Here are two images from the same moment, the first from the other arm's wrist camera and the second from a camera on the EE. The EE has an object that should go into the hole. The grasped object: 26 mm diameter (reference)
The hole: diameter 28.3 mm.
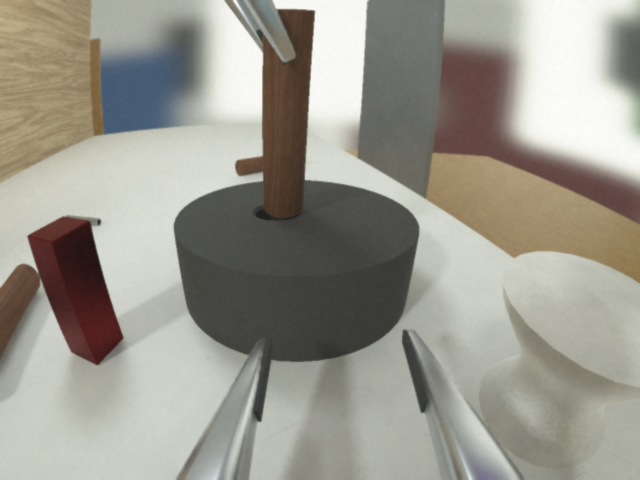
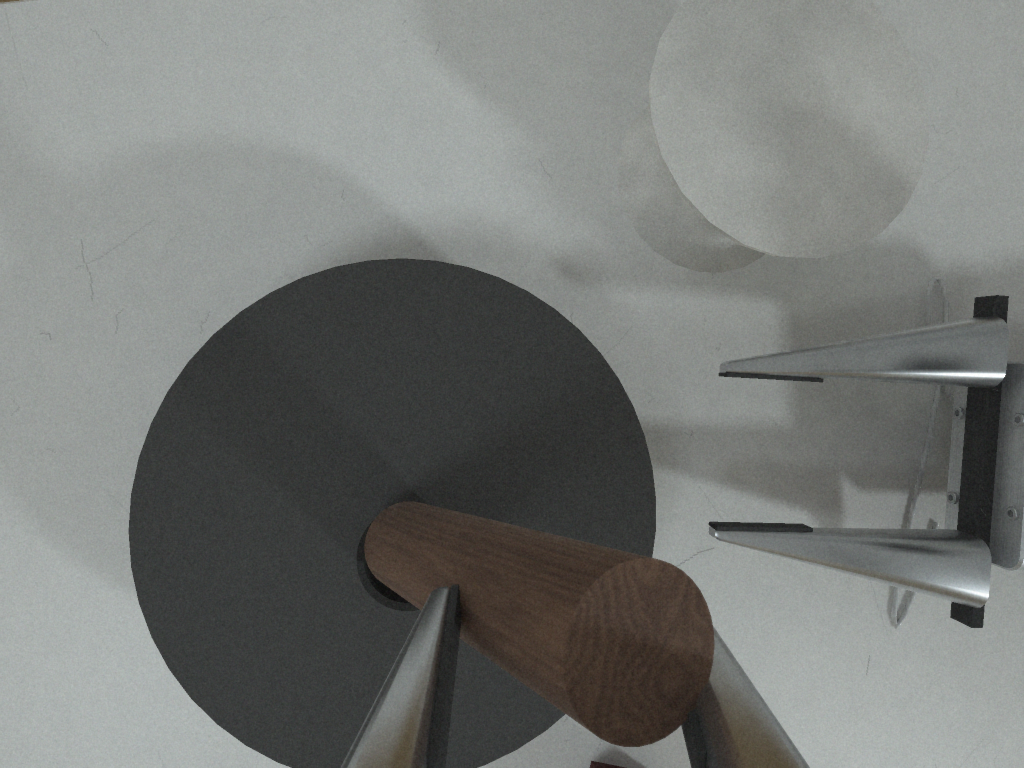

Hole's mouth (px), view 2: (410, 557)
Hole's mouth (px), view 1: (276, 211)
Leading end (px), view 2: (407, 544)
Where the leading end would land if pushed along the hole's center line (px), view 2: (407, 543)
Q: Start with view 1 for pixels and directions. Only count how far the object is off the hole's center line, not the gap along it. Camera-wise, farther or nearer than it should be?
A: Farther
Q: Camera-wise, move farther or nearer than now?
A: Nearer
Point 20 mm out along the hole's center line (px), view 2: (411, 570)
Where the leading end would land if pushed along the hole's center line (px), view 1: (283, 211)
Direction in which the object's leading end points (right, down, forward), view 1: [-0.07, 0.76, 0.65]
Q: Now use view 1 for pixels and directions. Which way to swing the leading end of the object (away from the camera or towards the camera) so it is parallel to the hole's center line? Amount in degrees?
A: Towards, 15.1°
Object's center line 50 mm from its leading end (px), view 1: (284, 135)
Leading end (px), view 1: (283, 206)
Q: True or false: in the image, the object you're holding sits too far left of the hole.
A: False
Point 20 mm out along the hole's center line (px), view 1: (276, 182)
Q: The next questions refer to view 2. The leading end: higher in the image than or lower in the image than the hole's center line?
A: Higher
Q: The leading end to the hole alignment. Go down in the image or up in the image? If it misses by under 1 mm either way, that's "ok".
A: Down
